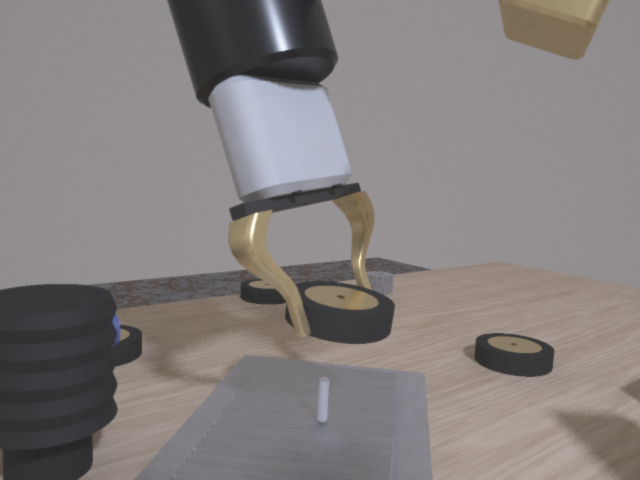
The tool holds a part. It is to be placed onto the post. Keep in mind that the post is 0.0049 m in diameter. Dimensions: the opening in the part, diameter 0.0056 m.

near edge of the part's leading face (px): [336, 343]

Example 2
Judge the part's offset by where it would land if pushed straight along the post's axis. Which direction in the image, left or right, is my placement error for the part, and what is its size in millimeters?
Right, 5.3 mm
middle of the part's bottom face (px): [337, 323]

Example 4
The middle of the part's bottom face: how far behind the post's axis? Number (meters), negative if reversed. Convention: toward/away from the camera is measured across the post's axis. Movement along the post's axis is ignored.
0.0091

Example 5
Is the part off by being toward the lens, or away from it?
Away from the lens, 9.1 mm.

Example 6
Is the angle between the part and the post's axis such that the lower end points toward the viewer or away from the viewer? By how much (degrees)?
away, 3°

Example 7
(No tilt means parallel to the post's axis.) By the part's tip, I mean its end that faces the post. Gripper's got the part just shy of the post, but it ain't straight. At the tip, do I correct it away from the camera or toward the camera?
Toward
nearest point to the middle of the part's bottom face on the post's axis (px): [326, 328]

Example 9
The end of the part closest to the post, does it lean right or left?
It leans left.

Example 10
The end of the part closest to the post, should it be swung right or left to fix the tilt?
It should be swung right.
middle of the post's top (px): [324, 377]
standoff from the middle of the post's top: 0.0251 m
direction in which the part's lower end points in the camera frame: [-0.13, 0.97, 0.19]
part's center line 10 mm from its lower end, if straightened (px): [338, 304]
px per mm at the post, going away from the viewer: 0.8
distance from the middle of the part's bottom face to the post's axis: 0.0105 m
